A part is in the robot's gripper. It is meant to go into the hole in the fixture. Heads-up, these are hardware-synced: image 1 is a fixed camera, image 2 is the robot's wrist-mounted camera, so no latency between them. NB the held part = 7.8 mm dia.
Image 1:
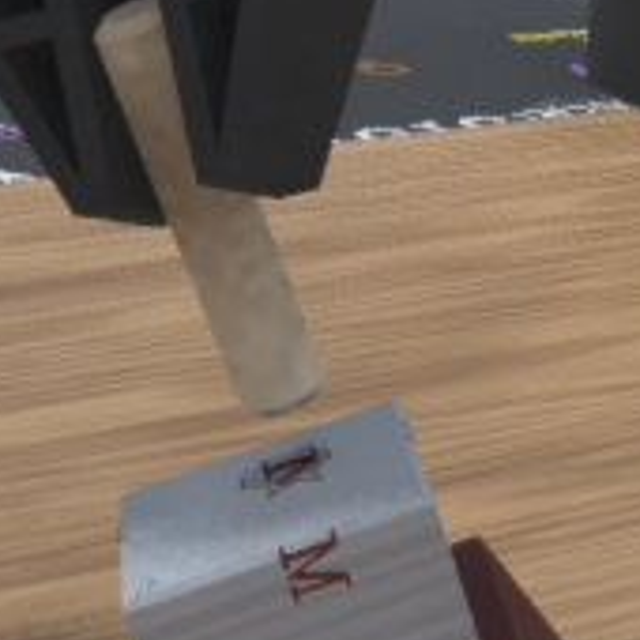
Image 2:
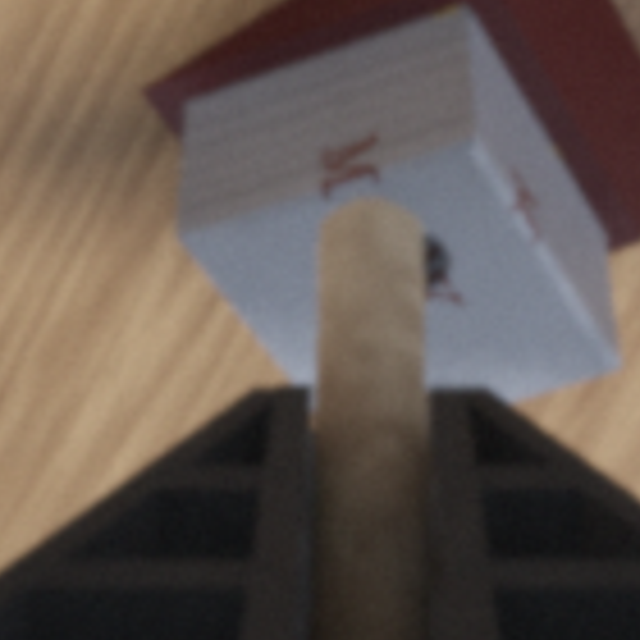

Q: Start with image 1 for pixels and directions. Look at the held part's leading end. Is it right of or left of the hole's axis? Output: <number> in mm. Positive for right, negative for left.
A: +2.0
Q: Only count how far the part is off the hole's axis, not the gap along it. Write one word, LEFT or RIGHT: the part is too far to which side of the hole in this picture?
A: RIGHT
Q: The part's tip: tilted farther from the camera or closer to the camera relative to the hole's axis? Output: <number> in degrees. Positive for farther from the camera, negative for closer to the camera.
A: +4.9
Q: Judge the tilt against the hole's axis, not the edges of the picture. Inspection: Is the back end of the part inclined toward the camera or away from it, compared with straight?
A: The back end is inclined 4.9° toward the camera.
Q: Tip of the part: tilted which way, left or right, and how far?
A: 3.3° to the right
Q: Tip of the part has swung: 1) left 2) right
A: 2
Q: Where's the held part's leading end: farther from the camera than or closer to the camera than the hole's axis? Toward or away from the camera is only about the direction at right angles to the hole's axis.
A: Farther
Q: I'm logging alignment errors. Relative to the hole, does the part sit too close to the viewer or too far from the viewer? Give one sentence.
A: It sits too far from the viewer.
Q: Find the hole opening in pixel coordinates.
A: (284, 468)
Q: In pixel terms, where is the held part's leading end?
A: (288, 401)
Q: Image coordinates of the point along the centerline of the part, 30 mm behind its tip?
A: (167, 96)
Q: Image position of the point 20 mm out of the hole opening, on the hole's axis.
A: (214, 251)
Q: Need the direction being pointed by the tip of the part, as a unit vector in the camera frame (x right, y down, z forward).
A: [0.31, 0.92, 0.24]
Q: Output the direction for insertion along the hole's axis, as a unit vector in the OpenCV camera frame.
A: [0.27, 0.95, 0.14]
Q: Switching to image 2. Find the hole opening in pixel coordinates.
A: (397, 264)
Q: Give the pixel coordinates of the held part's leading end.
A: (371, 218)
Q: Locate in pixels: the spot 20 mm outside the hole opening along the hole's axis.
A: (403, 482)
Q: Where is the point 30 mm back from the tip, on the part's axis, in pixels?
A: (370, 601)
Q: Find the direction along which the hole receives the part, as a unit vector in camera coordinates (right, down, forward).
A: [-0.01, -0.62, 0.79]
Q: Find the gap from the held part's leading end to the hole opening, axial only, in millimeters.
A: 3.0 mm
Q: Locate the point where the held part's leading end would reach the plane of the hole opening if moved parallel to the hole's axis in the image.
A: (370, 189)
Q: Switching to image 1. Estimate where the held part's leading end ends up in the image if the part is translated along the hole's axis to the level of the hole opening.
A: (298, 433)
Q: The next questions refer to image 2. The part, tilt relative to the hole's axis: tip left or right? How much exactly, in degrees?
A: Right, 0.9°
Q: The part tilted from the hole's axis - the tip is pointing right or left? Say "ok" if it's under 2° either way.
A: ok
